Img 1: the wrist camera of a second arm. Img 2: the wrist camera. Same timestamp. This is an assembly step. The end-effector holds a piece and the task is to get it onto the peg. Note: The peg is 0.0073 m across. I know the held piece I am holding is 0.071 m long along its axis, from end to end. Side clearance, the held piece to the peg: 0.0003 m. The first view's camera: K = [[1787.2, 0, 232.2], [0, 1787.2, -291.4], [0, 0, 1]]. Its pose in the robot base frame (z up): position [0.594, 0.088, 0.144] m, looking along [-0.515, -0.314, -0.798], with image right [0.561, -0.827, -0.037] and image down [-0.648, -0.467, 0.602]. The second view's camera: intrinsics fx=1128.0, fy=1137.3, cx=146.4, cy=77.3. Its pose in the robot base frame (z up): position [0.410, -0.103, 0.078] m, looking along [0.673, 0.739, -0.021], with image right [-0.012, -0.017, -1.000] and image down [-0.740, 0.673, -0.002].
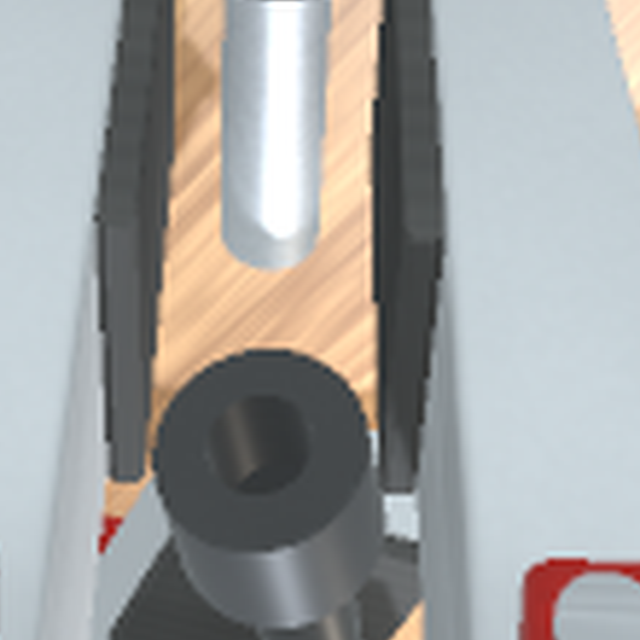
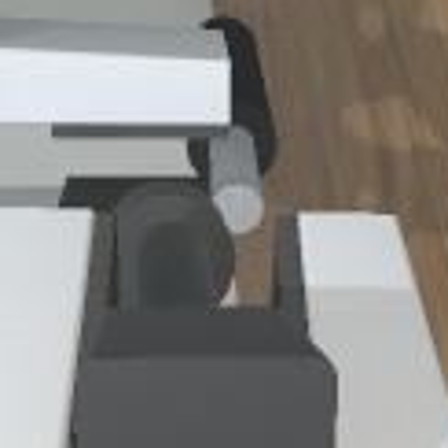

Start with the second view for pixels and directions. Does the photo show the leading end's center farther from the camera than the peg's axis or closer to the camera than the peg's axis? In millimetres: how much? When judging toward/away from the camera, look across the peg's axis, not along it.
Farther, 0.1 mm
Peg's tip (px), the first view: (269, 230)
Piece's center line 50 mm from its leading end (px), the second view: (188, 366)
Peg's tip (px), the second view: (237, 208)
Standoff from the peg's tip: 11.7 mm
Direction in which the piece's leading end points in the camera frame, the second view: [-0.02, -0.07, 1.00]
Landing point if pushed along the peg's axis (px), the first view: (262, 340)
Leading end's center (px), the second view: (166, 241)
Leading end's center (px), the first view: (259, 443)
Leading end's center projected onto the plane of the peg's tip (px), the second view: (169, 209)
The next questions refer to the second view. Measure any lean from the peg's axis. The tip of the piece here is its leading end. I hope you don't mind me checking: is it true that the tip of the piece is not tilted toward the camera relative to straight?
Yes
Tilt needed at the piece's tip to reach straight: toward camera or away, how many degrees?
Toward, 10°
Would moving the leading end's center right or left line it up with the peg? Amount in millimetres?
Right, 9.6 mm
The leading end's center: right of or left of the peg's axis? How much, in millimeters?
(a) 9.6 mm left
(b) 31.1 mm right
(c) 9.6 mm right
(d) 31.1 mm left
a
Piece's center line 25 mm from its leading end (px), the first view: (306, 612)
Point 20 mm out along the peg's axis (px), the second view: (242, 266)
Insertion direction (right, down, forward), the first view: [0.01, -0.84, -0.55]
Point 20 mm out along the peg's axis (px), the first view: (264, 399)
